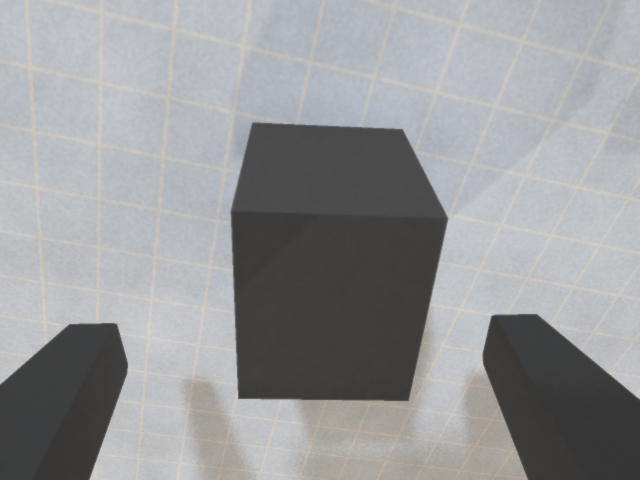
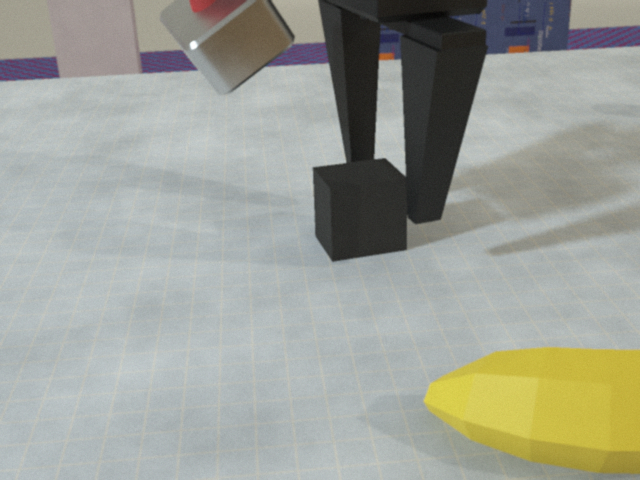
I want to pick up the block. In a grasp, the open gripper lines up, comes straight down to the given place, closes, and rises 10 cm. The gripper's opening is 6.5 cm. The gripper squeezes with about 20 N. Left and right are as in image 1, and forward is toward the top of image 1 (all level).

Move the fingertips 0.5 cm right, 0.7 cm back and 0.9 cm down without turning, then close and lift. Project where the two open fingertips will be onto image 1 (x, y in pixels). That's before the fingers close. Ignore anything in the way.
[168, 339] and [491, 331]

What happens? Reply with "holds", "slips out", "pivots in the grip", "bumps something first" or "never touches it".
holds

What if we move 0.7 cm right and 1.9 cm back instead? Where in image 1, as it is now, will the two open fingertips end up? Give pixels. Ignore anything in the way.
[177, 415] and [503, 406]

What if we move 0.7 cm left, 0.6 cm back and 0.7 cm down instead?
[104, 341] and [437, 334]
